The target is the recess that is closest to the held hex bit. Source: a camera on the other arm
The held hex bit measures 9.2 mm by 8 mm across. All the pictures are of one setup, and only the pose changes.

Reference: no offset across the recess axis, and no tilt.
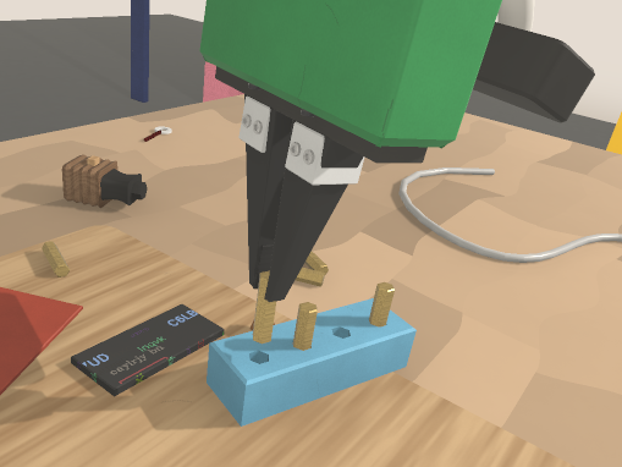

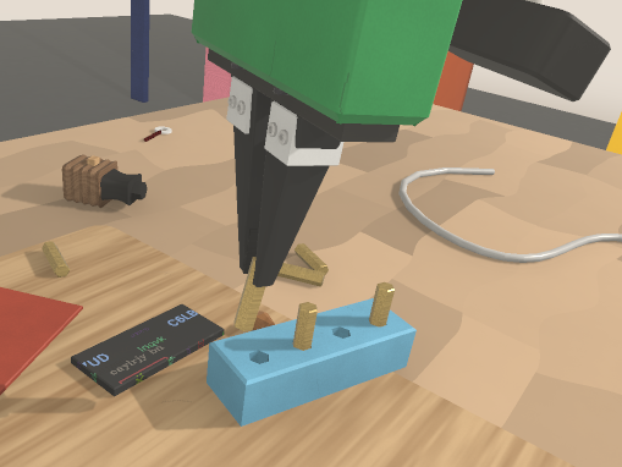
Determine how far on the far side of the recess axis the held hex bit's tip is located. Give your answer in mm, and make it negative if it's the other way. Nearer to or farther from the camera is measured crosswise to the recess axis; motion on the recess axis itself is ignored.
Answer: -2.9
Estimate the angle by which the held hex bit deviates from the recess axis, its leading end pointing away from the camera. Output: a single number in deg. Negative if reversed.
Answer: -6
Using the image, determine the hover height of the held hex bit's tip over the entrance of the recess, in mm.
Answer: 17.4 mm

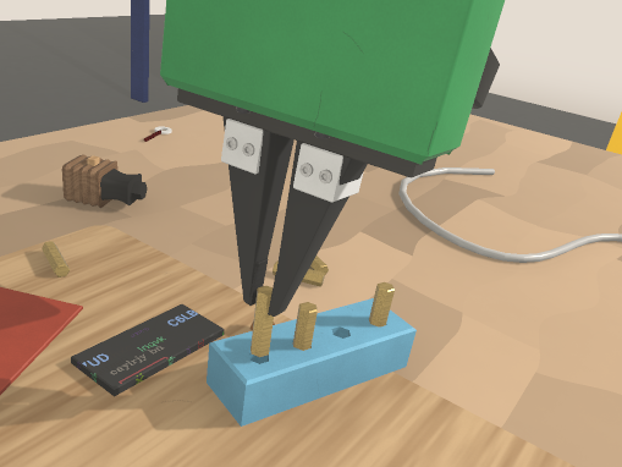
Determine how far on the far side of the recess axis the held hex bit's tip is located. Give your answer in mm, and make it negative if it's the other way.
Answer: +0.3
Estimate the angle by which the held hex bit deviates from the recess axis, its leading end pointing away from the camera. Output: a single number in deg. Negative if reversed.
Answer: 0
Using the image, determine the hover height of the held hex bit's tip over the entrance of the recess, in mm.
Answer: 2.7 mm

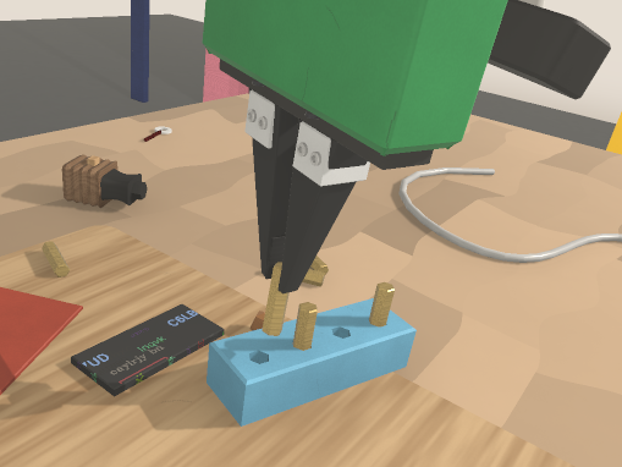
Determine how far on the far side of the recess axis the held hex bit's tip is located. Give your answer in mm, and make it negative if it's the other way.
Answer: +3.3
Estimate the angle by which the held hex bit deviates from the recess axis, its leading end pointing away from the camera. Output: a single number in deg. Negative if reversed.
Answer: -6
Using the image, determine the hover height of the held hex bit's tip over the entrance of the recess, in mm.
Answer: 12.3 mm

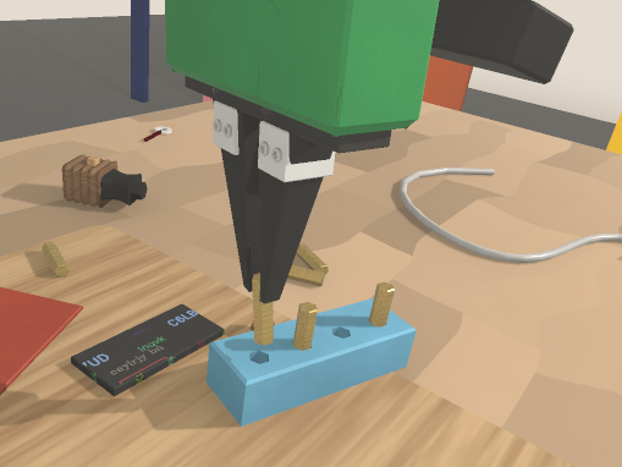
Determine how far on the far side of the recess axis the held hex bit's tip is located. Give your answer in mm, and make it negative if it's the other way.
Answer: -1.5
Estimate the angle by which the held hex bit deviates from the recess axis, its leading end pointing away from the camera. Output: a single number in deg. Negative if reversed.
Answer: +1
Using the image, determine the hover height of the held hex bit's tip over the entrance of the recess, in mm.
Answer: 10.6 mm

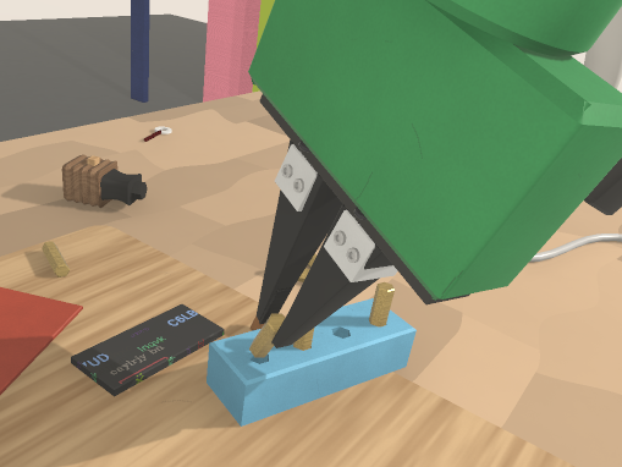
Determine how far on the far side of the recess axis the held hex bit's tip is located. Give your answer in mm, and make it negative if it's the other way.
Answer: +1.6
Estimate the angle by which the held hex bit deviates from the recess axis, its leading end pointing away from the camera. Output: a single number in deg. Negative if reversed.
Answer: +32
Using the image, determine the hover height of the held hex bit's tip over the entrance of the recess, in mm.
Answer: 3.1 mm

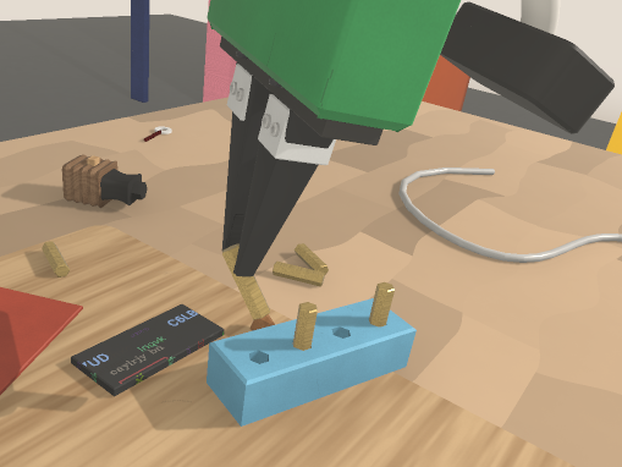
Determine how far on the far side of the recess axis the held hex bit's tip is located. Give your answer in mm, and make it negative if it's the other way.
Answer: -0.8
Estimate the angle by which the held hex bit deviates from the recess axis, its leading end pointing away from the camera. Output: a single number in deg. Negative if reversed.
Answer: -14
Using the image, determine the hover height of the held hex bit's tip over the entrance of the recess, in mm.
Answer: 23.0 mm

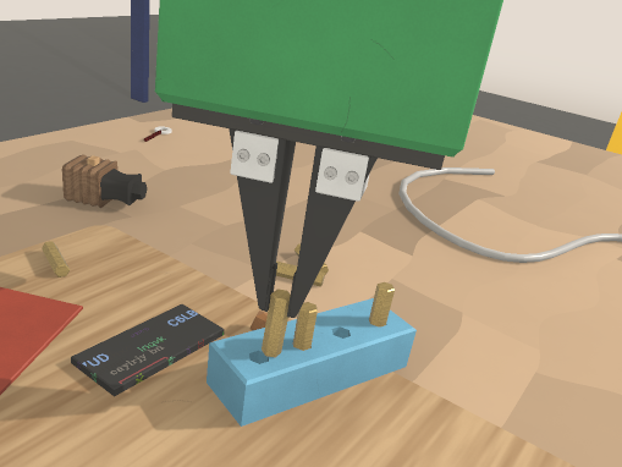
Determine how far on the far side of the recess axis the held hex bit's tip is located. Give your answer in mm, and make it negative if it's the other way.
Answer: +4.5
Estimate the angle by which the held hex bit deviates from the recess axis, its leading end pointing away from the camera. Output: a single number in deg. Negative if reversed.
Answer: +3
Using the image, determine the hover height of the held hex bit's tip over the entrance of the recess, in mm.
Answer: 0.4 mm
